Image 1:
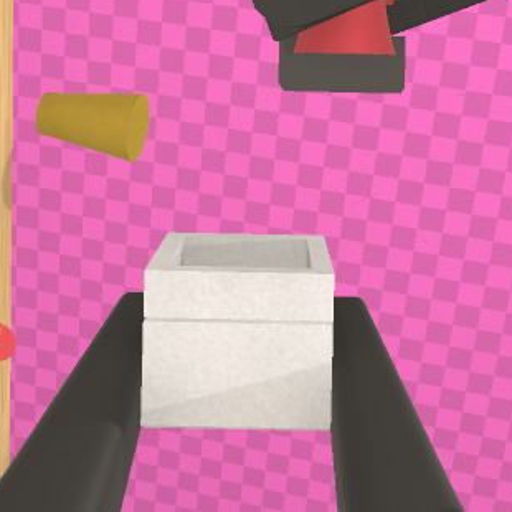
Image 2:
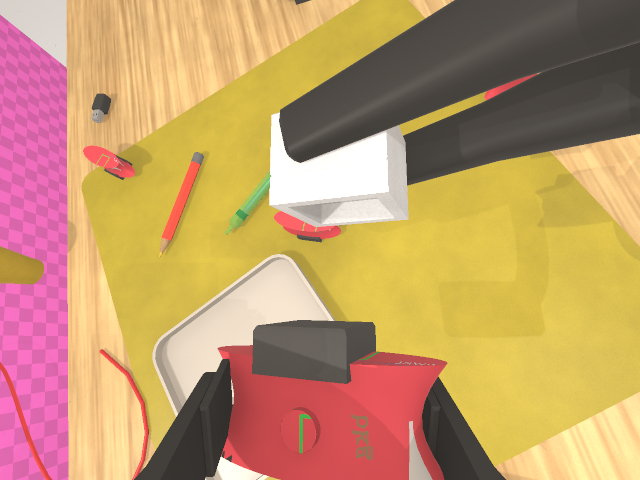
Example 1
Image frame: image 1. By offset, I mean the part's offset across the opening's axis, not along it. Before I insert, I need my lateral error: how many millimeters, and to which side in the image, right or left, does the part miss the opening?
15.2 mm, right
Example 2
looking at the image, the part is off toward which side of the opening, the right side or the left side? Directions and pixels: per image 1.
the right side
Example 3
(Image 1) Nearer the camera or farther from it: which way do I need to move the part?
Nearer the camera.
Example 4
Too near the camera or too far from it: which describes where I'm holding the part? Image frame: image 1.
Too far from it.
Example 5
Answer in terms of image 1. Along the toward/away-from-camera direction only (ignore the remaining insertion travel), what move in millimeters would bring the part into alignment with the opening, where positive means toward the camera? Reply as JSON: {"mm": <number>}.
{"mm": 1.5}
